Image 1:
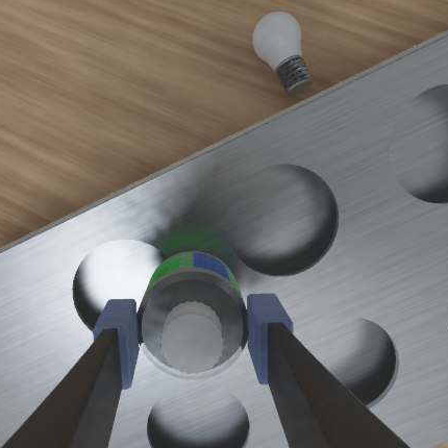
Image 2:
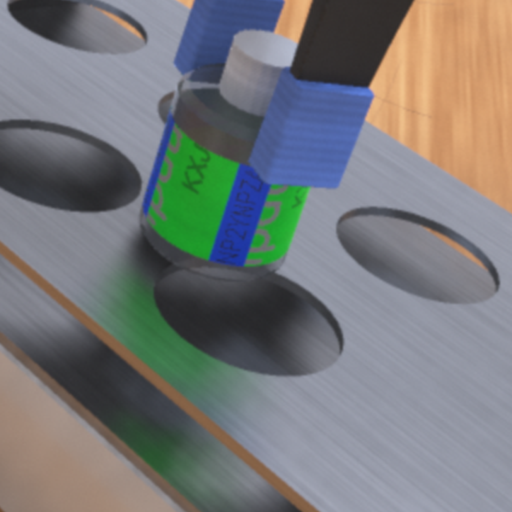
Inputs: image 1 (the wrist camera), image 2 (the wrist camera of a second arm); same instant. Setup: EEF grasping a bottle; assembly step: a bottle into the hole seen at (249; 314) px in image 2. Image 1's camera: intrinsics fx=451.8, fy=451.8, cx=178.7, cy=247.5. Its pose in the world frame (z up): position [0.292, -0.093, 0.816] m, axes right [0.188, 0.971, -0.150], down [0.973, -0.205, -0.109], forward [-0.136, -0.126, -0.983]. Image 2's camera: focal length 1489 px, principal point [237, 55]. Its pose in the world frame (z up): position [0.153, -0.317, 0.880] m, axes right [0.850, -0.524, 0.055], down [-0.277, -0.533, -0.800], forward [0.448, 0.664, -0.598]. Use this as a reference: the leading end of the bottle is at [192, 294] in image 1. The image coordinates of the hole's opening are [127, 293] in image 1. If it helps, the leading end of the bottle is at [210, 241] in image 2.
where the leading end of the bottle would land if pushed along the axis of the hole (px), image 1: [192, 293]
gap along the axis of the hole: 1.7 mm
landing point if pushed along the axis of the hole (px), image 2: [208, 247]

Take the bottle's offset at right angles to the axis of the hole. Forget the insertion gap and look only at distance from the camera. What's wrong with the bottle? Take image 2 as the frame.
Too far from the camera.

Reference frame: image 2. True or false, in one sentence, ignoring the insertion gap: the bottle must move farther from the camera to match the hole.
False, it must not move farther from the camera.
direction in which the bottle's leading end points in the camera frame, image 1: [0.03, -0.17, 0.98]
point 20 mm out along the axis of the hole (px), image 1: [120, 311]
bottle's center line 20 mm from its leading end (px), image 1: [192, 310]

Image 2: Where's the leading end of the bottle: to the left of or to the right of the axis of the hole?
left
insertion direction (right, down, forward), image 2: [-0.29, 0.88, 0.37]

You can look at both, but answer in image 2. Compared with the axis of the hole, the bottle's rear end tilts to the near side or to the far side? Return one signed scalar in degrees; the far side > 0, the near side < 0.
-2
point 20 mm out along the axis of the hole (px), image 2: [277, 234]
